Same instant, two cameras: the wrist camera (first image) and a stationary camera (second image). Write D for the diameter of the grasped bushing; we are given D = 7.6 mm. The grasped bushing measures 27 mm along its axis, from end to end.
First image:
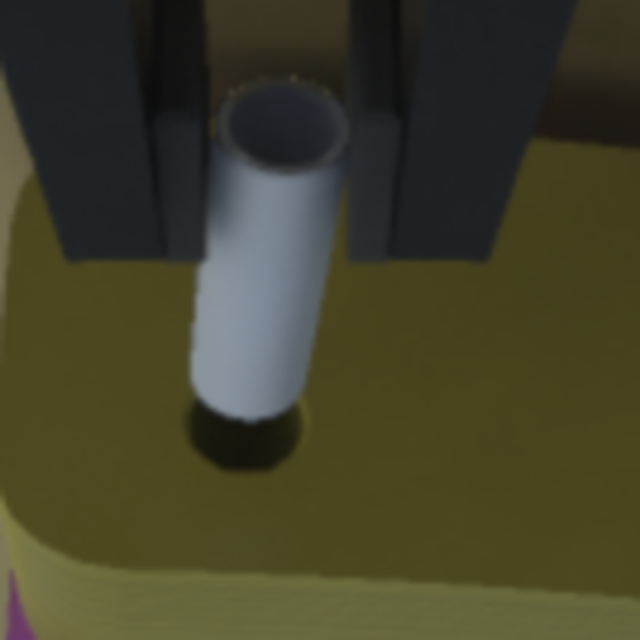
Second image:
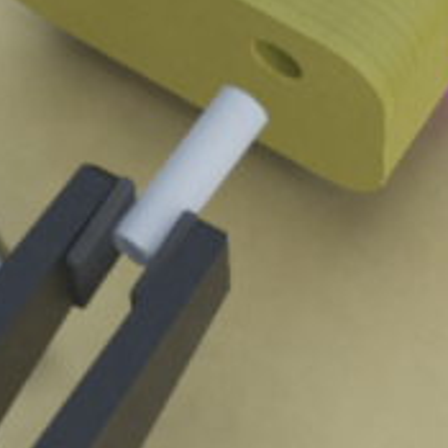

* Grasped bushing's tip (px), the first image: (248, 371)
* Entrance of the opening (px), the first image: (246, 420)
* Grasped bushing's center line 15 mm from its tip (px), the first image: (266, 244)
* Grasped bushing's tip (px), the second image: (244, 104)
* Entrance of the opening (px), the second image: (276, 61)
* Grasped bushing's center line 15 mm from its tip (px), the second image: (182, 186)
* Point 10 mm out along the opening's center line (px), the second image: (238, 115)
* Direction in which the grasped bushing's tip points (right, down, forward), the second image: [0.60, -0.69, 0.41]
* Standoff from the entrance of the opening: 8 mm
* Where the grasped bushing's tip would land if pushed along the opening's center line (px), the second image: (276, 59)
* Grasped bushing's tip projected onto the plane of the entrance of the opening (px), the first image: (245, 428)
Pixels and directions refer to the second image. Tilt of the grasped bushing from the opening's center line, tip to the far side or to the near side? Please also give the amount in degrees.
3° to the near side
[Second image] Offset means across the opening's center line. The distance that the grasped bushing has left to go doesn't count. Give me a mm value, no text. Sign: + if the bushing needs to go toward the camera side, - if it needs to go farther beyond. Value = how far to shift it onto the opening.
-1
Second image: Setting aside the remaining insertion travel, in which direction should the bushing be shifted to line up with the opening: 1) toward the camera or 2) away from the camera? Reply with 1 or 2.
2
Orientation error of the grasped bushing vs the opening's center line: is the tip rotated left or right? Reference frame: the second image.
Right
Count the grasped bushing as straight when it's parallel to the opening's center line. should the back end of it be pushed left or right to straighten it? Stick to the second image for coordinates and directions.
right
